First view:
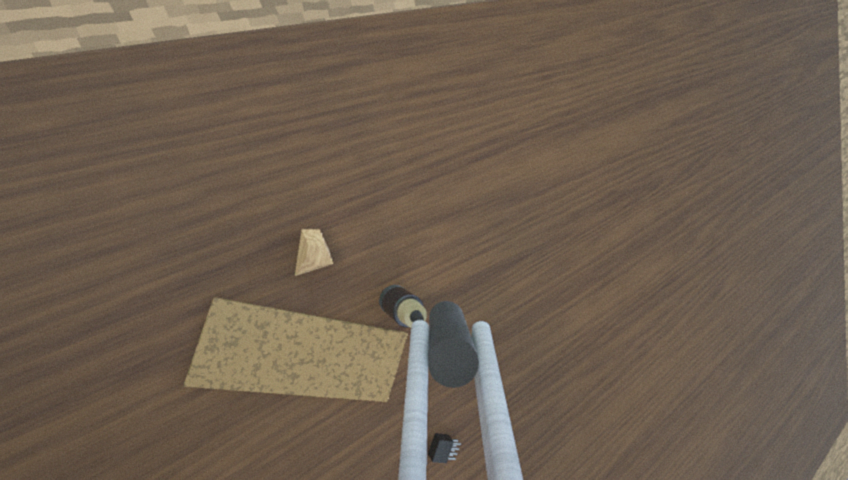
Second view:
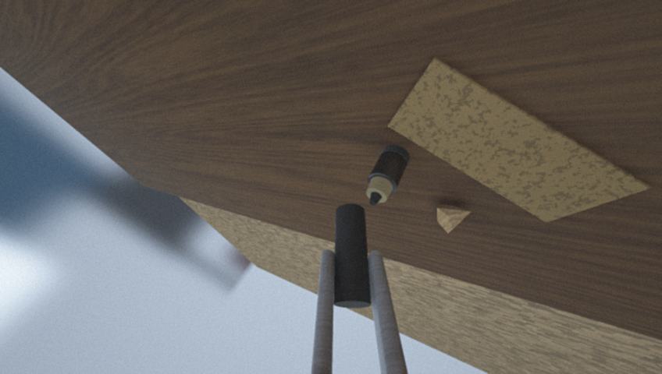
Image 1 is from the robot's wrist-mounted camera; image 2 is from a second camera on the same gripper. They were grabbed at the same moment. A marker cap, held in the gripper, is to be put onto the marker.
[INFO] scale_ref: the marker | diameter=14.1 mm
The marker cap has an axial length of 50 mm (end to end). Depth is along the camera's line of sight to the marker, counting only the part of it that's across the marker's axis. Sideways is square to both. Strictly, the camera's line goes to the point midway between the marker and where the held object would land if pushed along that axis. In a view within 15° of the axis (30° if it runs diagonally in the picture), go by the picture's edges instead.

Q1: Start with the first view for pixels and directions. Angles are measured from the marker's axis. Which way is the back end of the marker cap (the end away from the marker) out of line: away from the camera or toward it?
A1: Toward it
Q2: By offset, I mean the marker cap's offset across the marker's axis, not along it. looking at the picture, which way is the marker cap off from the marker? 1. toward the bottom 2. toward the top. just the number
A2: 2
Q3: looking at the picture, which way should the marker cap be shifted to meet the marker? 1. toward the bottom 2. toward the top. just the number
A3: 1
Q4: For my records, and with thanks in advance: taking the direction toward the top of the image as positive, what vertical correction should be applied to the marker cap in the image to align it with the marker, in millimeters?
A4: -8.1 mm
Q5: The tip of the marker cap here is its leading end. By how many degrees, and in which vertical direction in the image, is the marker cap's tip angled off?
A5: 14° up
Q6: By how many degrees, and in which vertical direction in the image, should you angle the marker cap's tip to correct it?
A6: 14° down
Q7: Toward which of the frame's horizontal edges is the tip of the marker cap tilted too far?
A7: Toward the top edge
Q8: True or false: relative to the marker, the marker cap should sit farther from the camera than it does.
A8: False
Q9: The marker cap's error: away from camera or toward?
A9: Away from the camera.
